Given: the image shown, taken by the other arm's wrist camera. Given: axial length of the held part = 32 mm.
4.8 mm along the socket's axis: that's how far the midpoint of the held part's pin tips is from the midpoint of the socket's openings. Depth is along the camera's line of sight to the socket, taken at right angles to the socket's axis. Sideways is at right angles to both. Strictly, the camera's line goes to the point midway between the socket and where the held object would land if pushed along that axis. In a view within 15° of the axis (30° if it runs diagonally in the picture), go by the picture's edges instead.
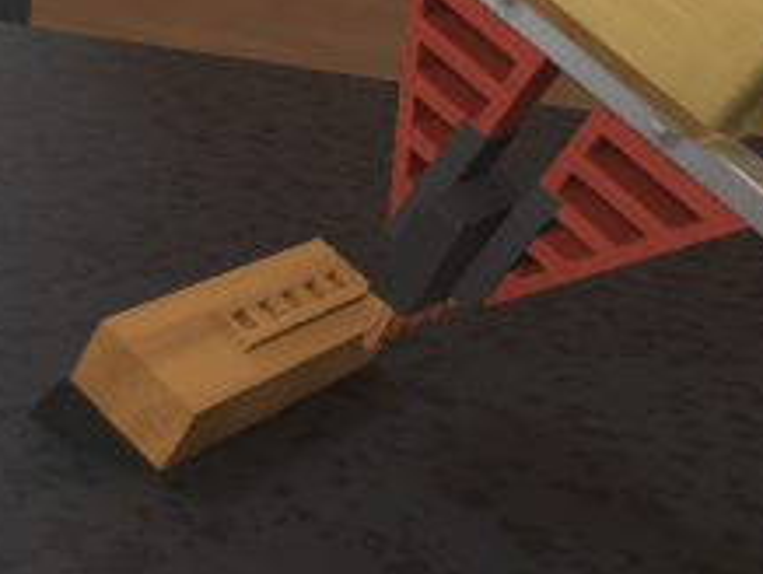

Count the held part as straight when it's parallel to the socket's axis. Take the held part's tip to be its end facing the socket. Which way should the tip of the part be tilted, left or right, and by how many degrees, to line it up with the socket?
Left, 2 degrees

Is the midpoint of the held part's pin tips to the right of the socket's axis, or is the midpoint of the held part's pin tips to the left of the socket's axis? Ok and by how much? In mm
right, 20.8 mm

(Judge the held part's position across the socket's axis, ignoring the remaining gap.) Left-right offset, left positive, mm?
-20.8 mm
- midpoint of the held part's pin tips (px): (411,323)
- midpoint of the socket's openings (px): (294,298)
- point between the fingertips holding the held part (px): (442,264)
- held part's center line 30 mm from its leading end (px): (489,199)
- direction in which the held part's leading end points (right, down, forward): [-0.37, 0.78, 0.51]
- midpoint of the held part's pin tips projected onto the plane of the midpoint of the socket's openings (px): (398,341)
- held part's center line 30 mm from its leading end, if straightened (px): (494,203)
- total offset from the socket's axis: 22.2 mm
